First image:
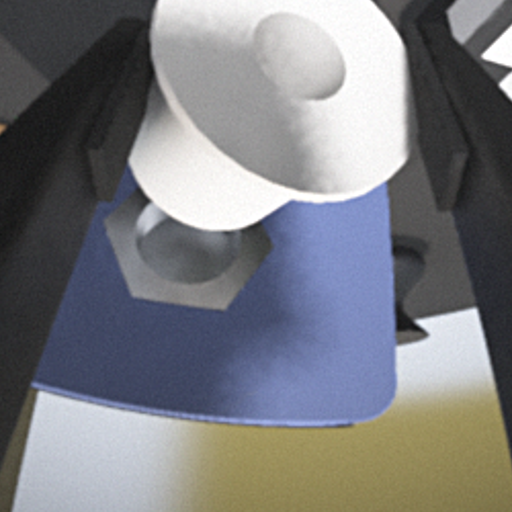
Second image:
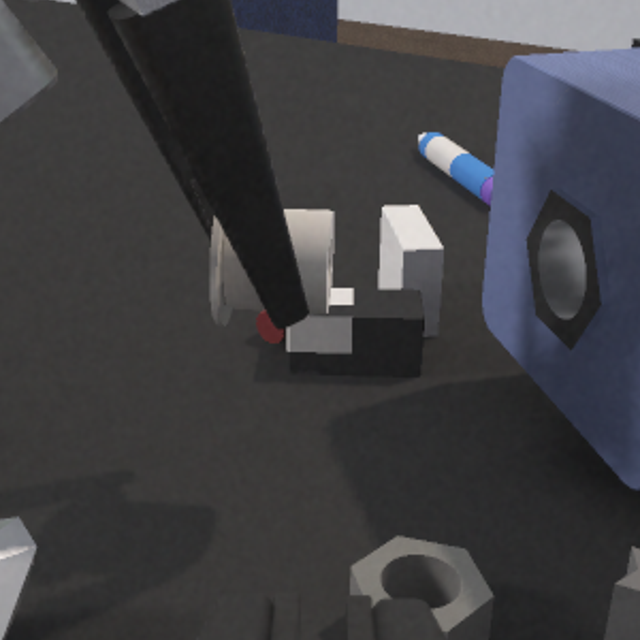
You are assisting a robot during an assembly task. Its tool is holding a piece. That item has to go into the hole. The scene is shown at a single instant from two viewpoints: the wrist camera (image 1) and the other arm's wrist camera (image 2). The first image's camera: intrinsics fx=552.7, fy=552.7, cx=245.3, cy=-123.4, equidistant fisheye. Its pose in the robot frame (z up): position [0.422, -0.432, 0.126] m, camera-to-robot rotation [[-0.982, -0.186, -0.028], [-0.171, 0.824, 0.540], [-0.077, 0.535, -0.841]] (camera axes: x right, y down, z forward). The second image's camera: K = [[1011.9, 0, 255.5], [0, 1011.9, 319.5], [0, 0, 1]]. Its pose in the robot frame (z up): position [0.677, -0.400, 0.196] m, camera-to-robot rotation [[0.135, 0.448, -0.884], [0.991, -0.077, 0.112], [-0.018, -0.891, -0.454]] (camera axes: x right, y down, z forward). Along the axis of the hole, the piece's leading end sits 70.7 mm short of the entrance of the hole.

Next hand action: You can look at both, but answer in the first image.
Tilt the piece's rear end 19.1 deg left, pivoting on its leading end. Move the piece 3 mm left and 9 mm farther from the camera. Then guide it straight in.
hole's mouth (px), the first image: (188, 236)
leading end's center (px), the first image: (209, 149)
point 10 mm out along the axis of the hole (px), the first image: (189, 224)
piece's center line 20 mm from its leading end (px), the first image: (262, 95)
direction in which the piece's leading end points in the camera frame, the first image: [-0.43, 0.74, 0.53]
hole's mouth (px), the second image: (561, 269)
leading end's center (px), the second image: (330, 262)
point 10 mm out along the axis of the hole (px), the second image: (529, 273)
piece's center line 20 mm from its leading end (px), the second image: (260, 259)
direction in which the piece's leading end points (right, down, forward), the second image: [0.99, 0.06, -0.12]
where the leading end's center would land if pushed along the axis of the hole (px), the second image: (560, 240)
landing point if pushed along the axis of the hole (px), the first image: (194, 264)

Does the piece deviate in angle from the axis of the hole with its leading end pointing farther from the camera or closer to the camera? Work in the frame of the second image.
closer

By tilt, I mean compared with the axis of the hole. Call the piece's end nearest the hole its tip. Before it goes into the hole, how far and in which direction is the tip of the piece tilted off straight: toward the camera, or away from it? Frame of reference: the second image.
17.0° toward the camera
